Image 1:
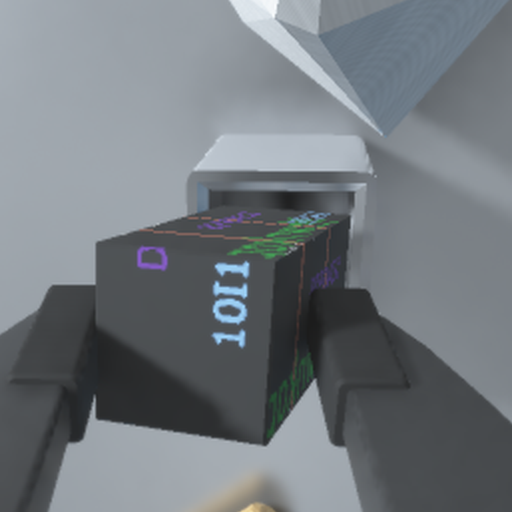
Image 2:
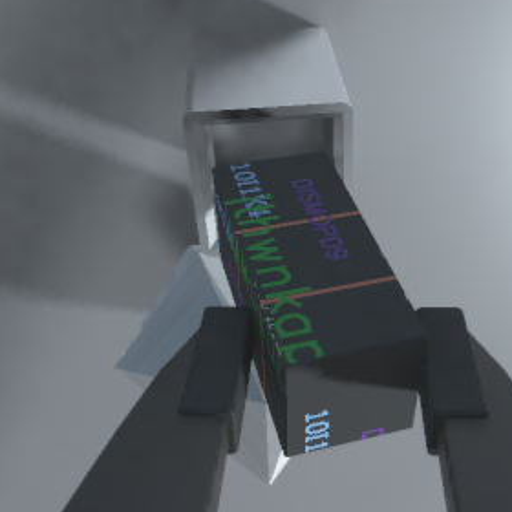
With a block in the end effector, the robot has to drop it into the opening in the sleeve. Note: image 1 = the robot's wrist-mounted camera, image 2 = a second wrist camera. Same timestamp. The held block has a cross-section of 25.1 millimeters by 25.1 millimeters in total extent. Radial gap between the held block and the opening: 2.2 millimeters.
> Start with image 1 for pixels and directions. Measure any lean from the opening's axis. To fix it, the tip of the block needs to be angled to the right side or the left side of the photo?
It needs to be angled to the left side.

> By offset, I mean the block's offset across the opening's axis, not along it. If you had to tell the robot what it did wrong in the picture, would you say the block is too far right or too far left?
I'd say it's too far right.

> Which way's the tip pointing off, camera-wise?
Away from the camera.
